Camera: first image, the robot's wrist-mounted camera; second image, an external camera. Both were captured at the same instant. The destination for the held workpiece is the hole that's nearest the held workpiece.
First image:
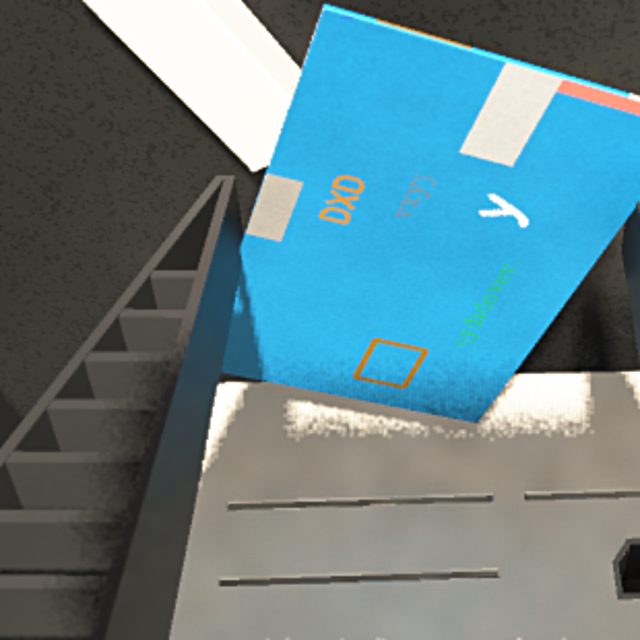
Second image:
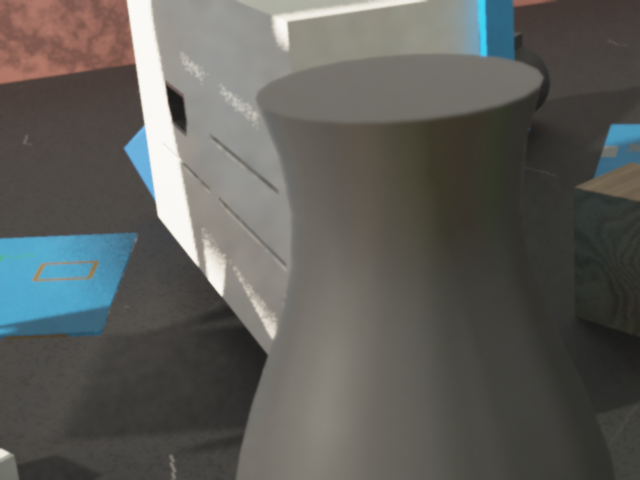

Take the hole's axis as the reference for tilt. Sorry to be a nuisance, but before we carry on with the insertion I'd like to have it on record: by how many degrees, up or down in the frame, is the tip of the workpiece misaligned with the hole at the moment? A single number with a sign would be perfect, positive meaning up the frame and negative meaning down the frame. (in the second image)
-9.3°
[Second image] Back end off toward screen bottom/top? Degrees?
Toward screen top, 9.3°
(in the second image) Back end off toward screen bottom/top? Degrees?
Toward screen top, 9.3°
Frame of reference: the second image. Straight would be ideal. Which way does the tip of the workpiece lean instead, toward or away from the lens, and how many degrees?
Toward the lens, 18.0°
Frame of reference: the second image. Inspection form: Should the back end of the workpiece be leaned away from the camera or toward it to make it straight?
The back end should be leaned 18.0° toward the camera.
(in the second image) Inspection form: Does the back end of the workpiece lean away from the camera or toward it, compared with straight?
The back end leans 18.0° away from the camera.
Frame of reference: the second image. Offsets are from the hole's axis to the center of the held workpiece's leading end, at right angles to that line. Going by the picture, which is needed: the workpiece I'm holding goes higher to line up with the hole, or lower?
higher
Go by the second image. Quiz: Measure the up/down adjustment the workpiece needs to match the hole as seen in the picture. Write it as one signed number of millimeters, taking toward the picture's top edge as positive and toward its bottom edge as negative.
+5 mm
